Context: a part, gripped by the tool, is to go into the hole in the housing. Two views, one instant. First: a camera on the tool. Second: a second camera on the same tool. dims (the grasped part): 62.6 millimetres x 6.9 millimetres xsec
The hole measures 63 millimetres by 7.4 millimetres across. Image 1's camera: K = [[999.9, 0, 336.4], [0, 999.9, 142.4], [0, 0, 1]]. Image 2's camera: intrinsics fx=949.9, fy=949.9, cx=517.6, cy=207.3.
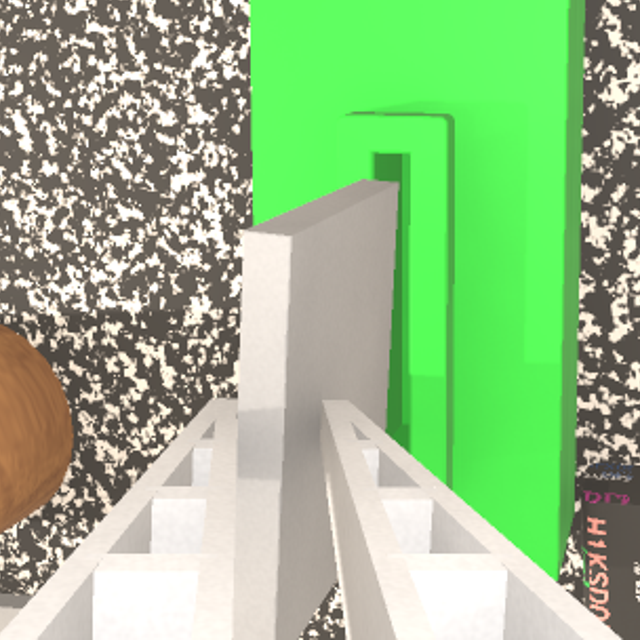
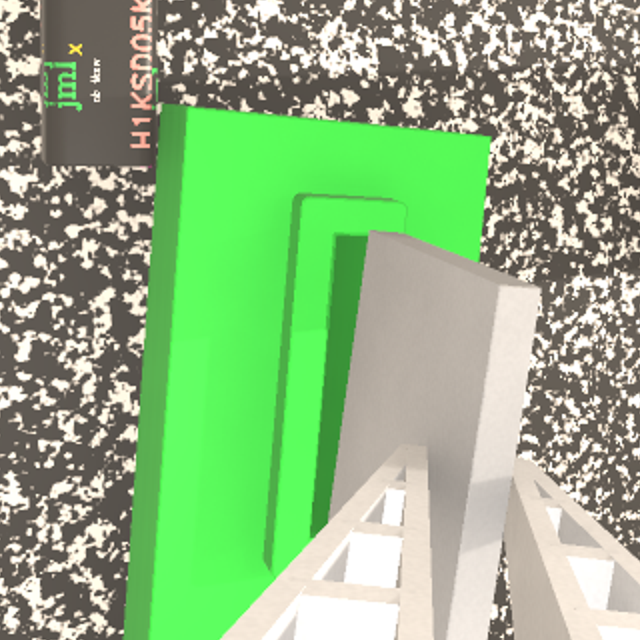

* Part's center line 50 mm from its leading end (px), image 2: [480, 492]

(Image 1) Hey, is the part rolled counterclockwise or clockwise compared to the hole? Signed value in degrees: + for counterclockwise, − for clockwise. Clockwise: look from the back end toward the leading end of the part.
-3

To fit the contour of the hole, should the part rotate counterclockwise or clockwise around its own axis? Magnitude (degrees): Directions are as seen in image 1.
Counterclockwise, 3 deg

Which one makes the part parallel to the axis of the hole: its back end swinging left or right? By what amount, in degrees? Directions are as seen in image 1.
0 deg

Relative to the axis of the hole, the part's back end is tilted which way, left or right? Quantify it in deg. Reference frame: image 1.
0 deg
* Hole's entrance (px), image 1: [390, 312]
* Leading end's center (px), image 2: [363, 391]
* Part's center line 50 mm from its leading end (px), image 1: [266, 450]
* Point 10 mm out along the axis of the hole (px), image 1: [376, 326]
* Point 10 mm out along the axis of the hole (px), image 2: [357, 403]
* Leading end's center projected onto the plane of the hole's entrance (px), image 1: [391, 327]

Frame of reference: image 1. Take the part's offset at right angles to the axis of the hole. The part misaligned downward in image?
Yes

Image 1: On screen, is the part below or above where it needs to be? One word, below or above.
below
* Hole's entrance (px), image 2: [340, 388]
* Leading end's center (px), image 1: [372, 346]
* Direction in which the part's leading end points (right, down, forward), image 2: [-0.48, -0.13, 0.87]
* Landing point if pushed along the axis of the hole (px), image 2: [341, 373]
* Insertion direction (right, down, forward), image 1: [0.33, -0.11, 0.94]

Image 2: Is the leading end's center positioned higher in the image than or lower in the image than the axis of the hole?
Higher

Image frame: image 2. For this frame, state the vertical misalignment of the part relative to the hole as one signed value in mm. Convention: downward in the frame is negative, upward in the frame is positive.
+3 mm
